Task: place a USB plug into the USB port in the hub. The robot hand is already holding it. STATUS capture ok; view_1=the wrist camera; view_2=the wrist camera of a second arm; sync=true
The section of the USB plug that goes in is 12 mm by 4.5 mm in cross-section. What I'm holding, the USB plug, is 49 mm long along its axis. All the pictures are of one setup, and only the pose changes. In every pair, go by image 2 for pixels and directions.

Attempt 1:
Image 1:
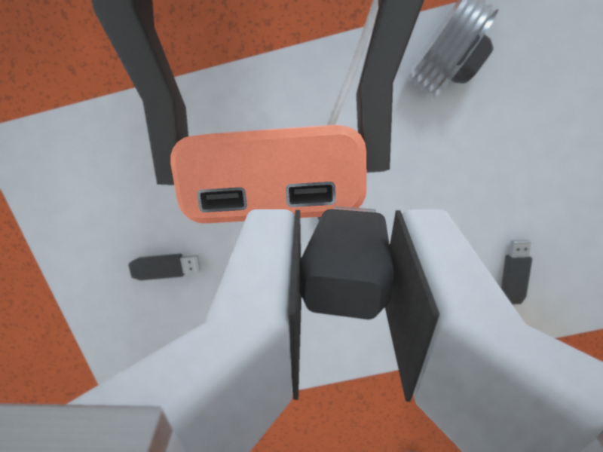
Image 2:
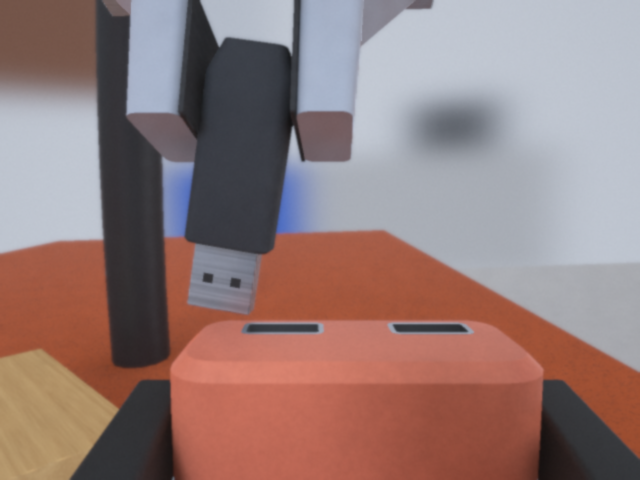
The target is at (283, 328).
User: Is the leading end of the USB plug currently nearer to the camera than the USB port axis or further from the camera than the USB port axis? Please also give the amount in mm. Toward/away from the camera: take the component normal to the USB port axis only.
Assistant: further, 7.9 mm
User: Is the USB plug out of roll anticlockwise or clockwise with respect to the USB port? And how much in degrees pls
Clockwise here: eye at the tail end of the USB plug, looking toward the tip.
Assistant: clockwise, 6 degrees
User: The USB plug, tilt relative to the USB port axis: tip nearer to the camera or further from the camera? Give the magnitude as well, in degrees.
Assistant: further, 1 degree
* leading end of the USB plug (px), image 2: (220, 307)
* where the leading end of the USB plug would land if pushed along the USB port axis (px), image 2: (221, 318)
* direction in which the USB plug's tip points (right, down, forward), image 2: [-0.16, 0.98, 0.10]
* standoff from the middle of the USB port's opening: 2.2 mm

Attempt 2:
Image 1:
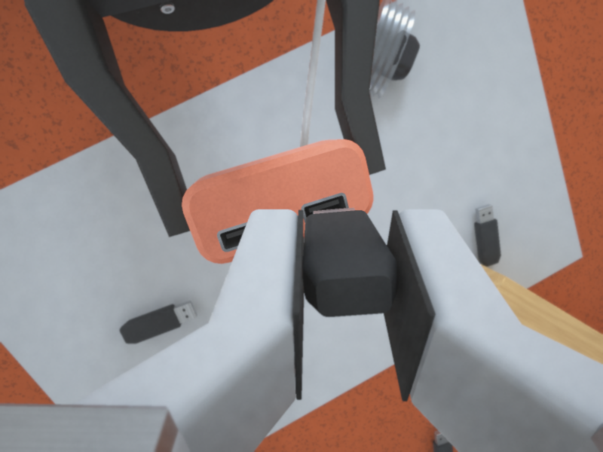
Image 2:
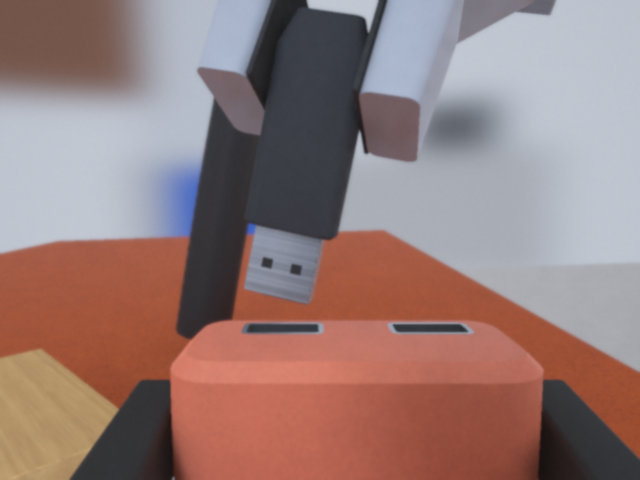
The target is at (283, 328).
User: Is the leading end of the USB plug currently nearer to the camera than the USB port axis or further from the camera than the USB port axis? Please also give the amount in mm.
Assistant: further, 1.5 mm
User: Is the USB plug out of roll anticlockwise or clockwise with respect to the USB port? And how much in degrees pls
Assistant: clockwise, 10 degrees
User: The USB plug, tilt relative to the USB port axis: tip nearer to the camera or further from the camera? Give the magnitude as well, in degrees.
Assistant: further, 1 degree
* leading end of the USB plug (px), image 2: (278, 295)
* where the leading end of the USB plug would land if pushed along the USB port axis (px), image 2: (278, 325)
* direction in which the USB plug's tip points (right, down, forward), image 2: [-0.20, 0.97, 0.11]
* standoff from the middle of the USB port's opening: 5.7 mm

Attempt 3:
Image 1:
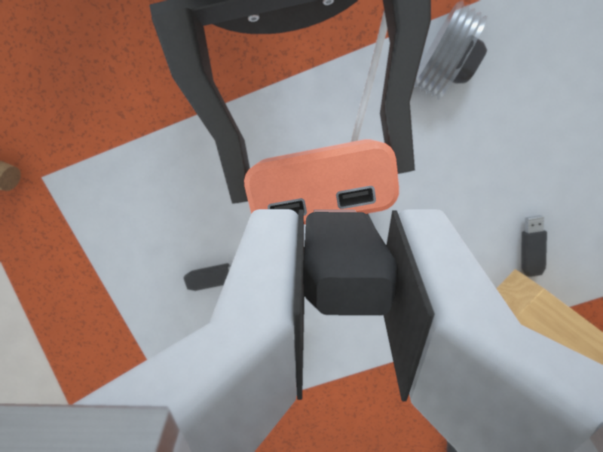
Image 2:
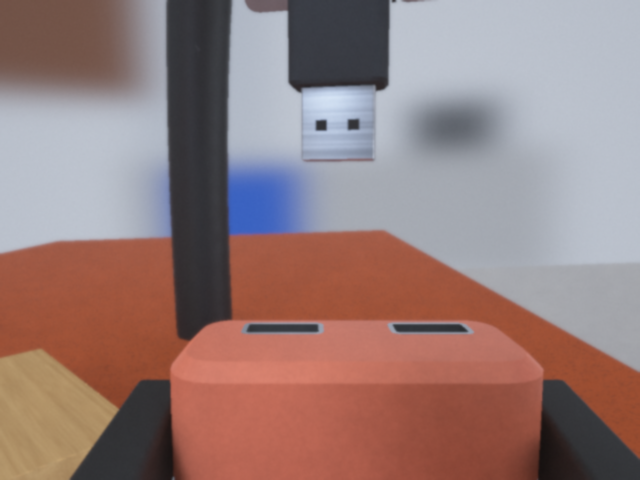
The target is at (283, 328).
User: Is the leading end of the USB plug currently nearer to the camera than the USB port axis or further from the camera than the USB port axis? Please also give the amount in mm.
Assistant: nearer, 2.3 mm
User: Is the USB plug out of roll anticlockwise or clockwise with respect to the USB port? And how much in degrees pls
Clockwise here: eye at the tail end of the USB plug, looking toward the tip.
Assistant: clockwise, 10 degrees
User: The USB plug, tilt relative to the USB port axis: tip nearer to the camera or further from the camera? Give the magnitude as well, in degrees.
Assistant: 0 degrees
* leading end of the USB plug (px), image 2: (338, 161)
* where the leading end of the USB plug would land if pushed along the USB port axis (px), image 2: (338, 332)
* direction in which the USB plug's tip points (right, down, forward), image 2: [0.00, 0.99, 0.10]
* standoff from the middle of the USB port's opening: 29.5 mm

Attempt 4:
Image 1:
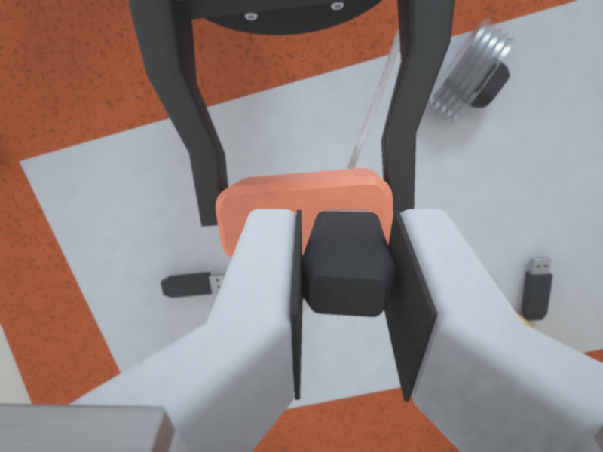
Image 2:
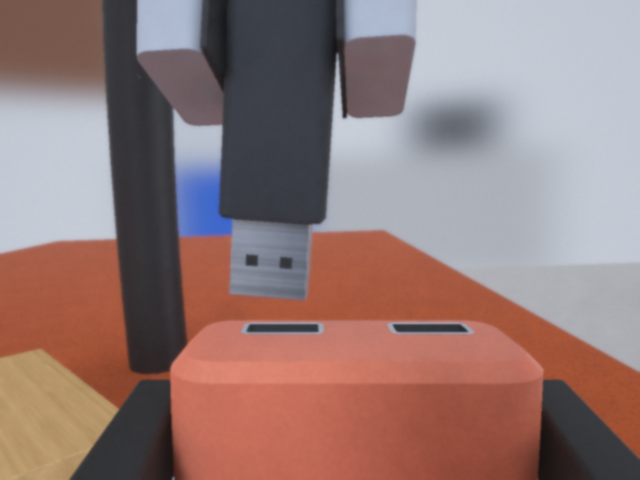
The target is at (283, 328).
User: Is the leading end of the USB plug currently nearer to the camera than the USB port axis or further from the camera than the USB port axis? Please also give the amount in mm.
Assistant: nearer, 8.9 mm
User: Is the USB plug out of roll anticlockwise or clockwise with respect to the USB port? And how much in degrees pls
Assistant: clockwise, 5 degrees
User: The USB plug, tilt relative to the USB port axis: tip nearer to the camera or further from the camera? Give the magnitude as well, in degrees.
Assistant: 0 degrees
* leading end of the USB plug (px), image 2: (269, 295)
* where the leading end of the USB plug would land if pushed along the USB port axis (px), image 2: (269, 344)
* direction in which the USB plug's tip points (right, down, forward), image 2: [-0.06, 0.99, 0.11]
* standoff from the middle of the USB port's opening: 8.1 mm

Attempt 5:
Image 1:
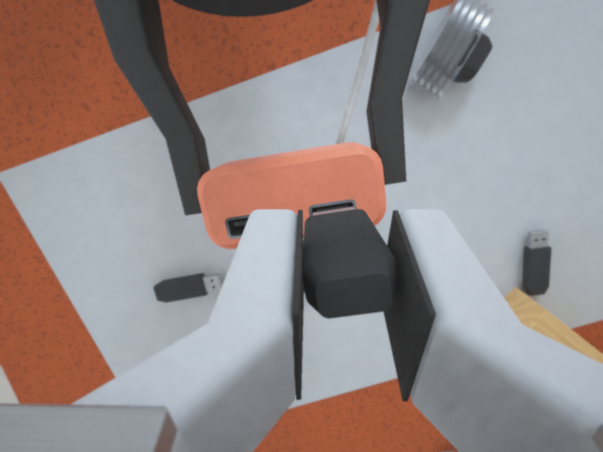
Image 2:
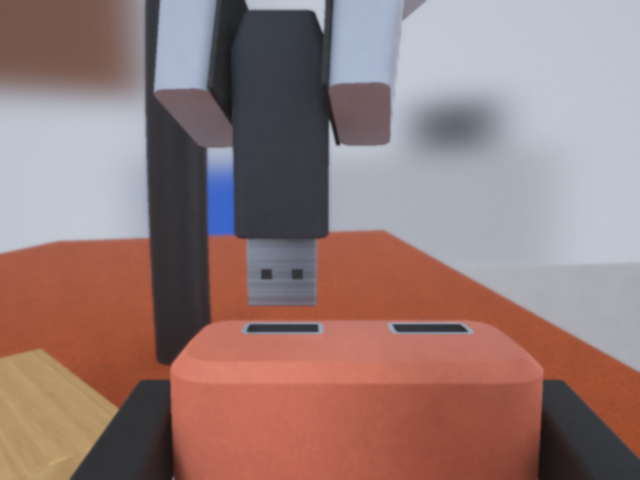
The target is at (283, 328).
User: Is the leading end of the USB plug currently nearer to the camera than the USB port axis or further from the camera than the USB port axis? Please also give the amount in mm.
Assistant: 0.0 mm
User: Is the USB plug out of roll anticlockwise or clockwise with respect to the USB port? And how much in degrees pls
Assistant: 0 degrees
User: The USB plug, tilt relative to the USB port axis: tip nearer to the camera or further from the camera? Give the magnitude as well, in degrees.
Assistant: 0 degrees
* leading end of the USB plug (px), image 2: (283, 303)
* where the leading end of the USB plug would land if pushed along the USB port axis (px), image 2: (283, 328)
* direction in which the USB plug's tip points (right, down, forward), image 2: [0.00, 0.99, 0.11]
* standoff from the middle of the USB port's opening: 4.6 mm
